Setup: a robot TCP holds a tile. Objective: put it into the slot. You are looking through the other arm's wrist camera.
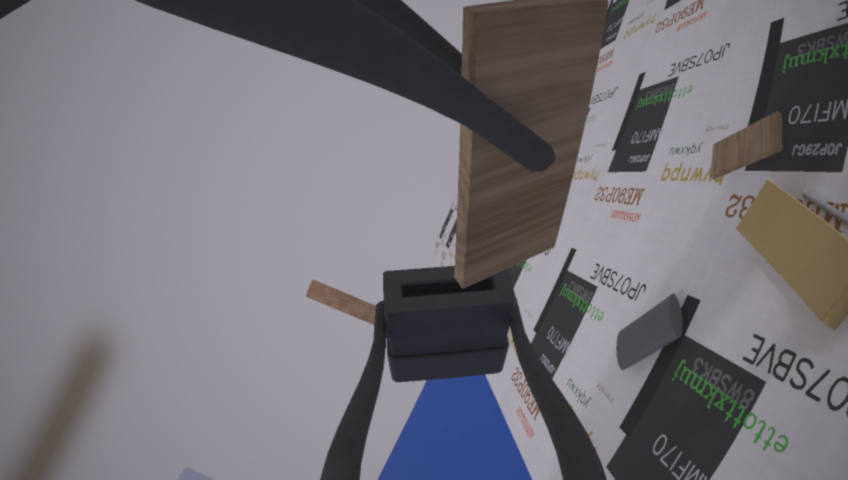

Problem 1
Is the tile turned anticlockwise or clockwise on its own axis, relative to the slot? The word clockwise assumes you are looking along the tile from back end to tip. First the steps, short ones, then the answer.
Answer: Across its tip, its midline runs from [458, 283] to [549, 242]
Matched to the slot, that would run from [451, 266] to [559, 257]
So it's rolled about 23° anticlockwise
Answer: anticlockwise

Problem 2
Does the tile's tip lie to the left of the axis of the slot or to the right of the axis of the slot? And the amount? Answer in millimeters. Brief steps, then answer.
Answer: Tip at [506, 261], slot at [448, 286]
Gap along the axis ≈ 25.8 mm
Pushed straight in, it lands at [496, 317]
Its miss has a component of 51.2 px to the right
Scale that way ≈ 3.25 px/mm
Offset = 51.2 / 3.25 = 15.8 mm
Answer: 15.8 mm right

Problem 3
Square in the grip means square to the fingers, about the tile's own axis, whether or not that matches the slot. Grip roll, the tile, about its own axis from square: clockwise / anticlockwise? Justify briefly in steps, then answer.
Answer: Across its tip, its midline runs from [458, 283] to [549, 242]
Square in the fingers, that would run from [451, 266] to [559, 257]
So it's rolled about 23° anticlockwise
Answer: anticlockwise

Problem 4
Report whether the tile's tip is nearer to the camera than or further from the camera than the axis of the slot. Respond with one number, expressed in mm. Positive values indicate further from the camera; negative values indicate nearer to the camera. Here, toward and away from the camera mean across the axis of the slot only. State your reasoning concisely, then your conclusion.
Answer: Tip at [506, 261], slot at [448, 286]
Gap along the axis ≈ 25.8 mm
Pushed straight in, it lands at [496, 317]
Its miss has a component of 26.0 px nearer to the camera
Scale that way ≈ 2.65 px/mm
Offset = 26.0 / 2.65 = 9.8 mm
Answer: -9.8

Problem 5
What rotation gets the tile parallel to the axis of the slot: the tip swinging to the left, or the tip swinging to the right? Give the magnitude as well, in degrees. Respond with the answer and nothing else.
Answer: 0 degrees

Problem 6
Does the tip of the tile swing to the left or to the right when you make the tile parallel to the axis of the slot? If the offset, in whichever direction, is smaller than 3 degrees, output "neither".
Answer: neither

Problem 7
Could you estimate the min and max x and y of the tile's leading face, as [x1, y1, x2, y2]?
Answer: [454, 237, 554, 289]

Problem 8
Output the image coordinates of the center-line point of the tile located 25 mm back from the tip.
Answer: [518, 187]

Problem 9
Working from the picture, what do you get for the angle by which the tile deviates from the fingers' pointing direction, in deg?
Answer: 51

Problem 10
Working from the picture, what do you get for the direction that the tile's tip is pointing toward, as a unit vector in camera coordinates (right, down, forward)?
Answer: [0.02, 0.68, 0.73]

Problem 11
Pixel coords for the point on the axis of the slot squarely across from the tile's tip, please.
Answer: [449, 228]
